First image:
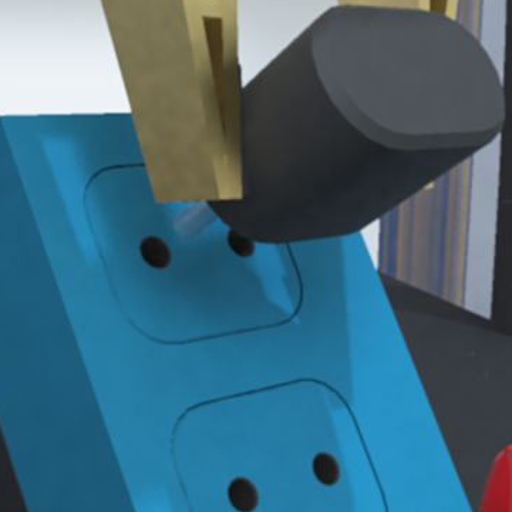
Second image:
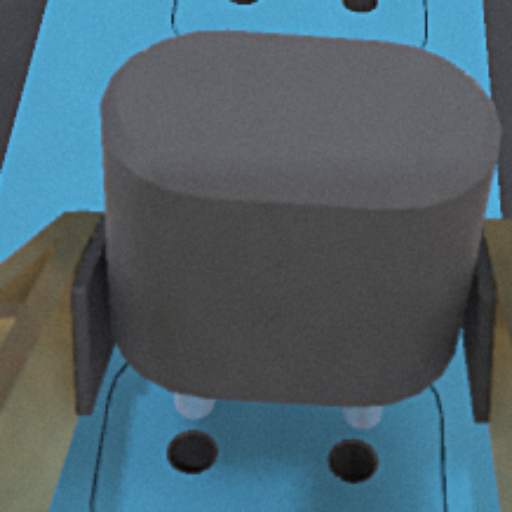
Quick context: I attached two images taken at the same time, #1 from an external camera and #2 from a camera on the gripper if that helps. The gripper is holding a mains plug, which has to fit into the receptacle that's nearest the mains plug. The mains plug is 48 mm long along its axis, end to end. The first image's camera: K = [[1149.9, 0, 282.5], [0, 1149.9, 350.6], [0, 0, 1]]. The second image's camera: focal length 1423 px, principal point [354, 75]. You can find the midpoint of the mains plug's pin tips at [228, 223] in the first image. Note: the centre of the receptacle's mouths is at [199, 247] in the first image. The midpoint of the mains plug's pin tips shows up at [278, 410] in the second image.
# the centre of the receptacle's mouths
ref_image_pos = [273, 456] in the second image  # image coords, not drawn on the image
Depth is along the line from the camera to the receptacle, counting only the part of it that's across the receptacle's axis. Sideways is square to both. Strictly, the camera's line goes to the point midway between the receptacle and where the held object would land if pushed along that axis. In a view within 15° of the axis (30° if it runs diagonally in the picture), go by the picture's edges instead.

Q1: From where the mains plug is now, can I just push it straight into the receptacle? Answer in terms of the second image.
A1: Yes. It's lined up and straight, so push it straight in.
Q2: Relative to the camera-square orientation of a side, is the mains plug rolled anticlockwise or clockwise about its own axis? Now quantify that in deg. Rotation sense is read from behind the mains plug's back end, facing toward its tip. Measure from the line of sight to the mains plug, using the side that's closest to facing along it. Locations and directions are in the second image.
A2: Anticlockwise, 1°
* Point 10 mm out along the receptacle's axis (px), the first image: [231, 222]
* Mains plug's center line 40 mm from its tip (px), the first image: [383, 100]
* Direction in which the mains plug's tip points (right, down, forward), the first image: [-0.58, 0.35, 0.73]
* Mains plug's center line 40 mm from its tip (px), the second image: [298, 165]
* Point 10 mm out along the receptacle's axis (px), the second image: [276, 406]
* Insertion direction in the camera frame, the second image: [-0.08, 0.74, 0.67]
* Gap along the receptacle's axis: 9.4 mm
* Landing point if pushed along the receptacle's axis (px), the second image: [275, 456]
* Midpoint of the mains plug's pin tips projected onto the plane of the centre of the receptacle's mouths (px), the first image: [198, 247]
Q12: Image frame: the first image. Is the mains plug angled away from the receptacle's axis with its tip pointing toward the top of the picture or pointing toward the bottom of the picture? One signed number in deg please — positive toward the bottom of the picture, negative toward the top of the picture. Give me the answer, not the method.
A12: 0
